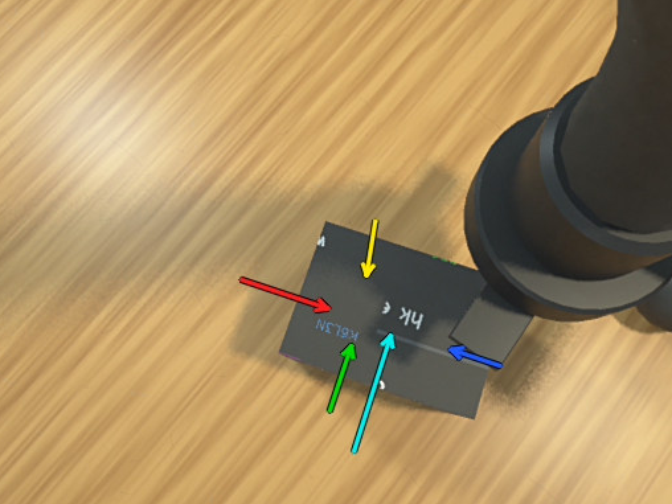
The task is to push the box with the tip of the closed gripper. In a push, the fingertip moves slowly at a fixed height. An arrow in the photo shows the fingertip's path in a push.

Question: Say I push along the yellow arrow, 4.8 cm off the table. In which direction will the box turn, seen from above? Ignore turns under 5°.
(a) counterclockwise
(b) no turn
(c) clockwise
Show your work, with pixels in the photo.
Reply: The push goes from [375, 220] to [366, 275].
In the photo, it goes mostly down.
The center of mass is at [393, 325].
The push's line passes left of the center of mass.
Pushing down, left of the center of mass, turns it counterclockwise.
Answer: a
